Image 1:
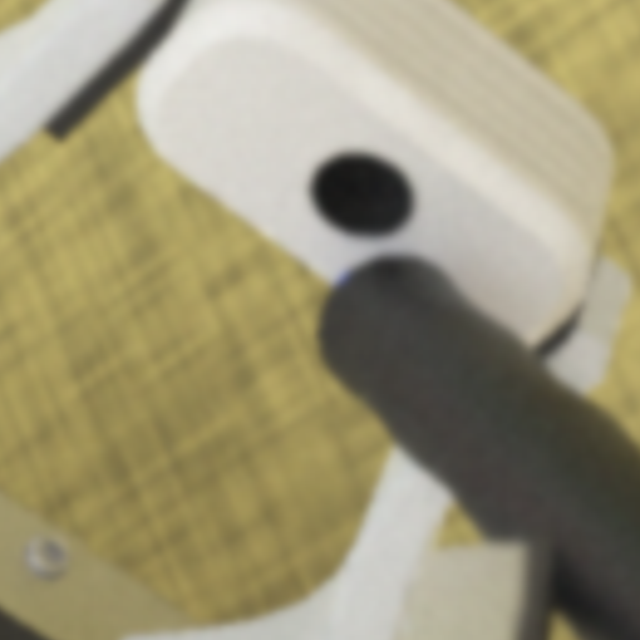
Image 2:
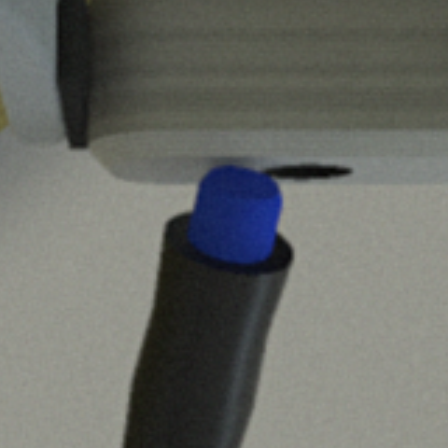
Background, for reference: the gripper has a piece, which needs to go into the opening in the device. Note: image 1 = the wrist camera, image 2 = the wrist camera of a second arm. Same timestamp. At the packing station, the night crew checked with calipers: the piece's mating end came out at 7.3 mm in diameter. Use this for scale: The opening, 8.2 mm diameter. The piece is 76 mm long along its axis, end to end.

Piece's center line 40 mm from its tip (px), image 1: (571, 499)
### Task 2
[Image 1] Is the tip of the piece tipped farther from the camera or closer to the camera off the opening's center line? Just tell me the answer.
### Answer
Farther
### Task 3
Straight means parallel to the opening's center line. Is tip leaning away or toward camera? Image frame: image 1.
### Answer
away
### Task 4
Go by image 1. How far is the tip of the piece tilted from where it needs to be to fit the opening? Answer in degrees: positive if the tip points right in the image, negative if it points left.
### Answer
-23°
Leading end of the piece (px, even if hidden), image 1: (365, 302)
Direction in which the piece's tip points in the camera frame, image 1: [-0.43, -0.27, 0.86]
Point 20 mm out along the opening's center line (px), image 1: (304, 365)
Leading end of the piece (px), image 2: (243, 182)
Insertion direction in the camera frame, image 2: [0.00, -1.00, 0.06]
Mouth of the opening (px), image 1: (362, 195)
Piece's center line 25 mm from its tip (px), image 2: (184, 426)
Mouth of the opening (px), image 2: (306, 172)
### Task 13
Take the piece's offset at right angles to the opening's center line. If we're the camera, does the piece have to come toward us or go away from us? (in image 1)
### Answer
toward us
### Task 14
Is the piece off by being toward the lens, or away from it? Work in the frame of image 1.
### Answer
Away from the lens, 8.2 mm.
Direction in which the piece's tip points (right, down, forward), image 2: [0.19, -0.84, -0.50]
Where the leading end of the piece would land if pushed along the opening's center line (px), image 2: (243, 159)
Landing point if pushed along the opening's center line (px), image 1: (370, 287)
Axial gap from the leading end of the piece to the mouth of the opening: 1.9 mm
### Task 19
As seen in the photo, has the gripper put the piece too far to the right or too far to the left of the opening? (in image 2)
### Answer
It has put it too far to the left.
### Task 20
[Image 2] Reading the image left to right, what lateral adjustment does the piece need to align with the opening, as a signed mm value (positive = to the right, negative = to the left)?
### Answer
+5.3 mm
